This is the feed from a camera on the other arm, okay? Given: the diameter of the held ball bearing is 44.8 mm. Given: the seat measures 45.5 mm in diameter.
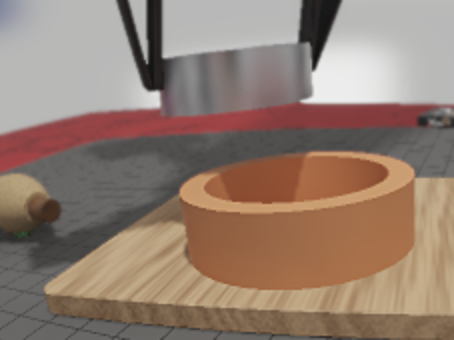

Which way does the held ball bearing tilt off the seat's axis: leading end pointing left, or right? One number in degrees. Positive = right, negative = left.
0
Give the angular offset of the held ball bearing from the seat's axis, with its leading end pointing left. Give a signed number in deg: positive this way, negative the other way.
0
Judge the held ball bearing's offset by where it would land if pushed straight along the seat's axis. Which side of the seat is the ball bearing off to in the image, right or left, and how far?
Left, 13.7 mm
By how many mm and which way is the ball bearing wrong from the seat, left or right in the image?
13.7 mm left
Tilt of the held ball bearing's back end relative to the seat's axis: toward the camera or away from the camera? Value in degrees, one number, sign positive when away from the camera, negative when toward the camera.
0
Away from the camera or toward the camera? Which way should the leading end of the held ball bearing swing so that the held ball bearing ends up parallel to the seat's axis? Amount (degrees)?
0°
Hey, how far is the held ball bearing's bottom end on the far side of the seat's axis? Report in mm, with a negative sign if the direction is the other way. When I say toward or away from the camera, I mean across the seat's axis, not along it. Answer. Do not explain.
27.7
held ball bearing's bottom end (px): [237, 103]
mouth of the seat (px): [296, 175]
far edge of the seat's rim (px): [290, 157]
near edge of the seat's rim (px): [304, 201]
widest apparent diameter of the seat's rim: 186 px
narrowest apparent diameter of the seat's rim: 44 px
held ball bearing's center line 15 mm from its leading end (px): [232, 52]
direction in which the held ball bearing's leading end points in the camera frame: [0.07, 0.94, 0.35]
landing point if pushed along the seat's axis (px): [243, 159]
